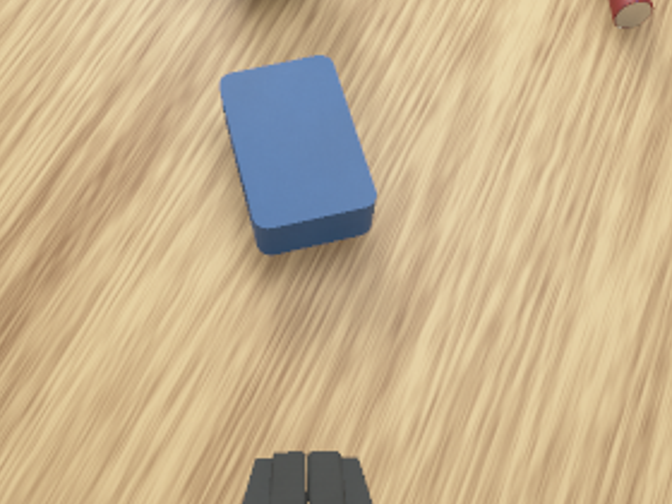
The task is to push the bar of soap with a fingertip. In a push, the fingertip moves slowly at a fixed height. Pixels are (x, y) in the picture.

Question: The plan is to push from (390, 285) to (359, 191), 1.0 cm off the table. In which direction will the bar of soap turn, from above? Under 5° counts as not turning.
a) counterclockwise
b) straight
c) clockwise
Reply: a
